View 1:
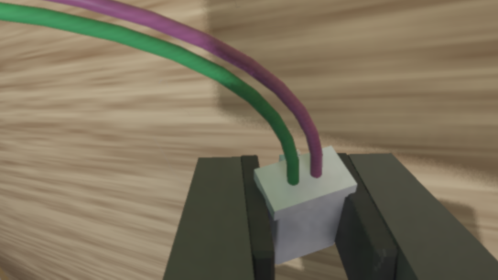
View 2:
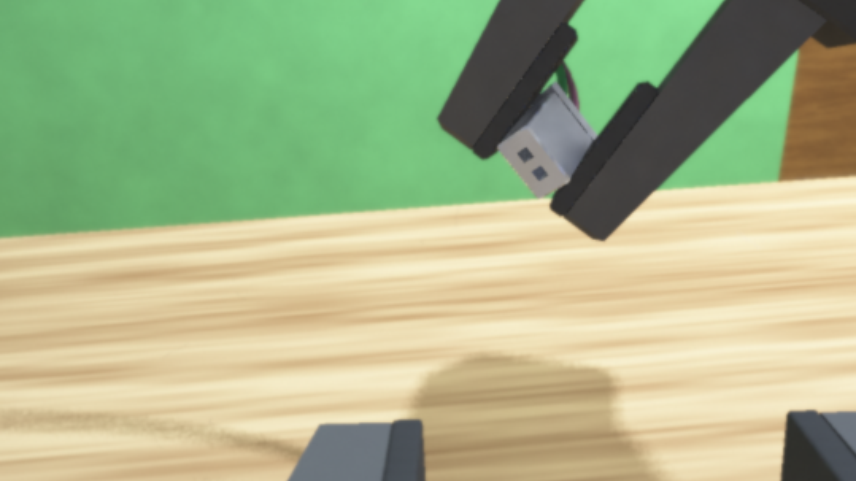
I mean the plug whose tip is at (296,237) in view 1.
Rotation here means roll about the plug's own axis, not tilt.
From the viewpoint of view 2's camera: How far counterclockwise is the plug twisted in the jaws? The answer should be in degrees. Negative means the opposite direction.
-18
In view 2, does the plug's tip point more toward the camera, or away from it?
Toward
